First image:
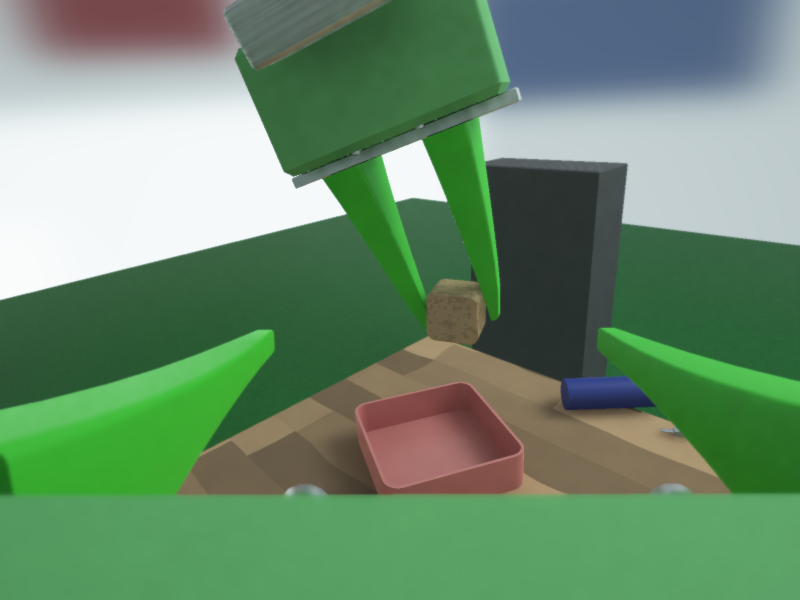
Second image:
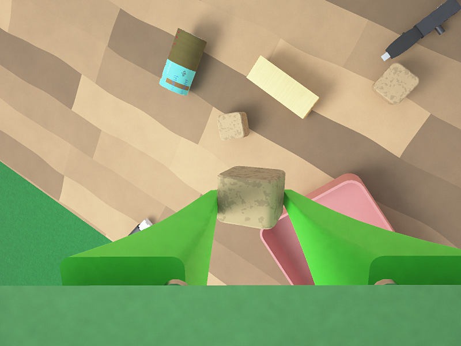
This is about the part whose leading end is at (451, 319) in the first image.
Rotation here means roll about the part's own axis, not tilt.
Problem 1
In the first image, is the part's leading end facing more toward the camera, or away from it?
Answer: toward

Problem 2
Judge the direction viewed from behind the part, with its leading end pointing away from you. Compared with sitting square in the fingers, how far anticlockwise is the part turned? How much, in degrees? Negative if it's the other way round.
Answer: 19.9

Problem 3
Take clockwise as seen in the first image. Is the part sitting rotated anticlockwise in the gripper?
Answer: no
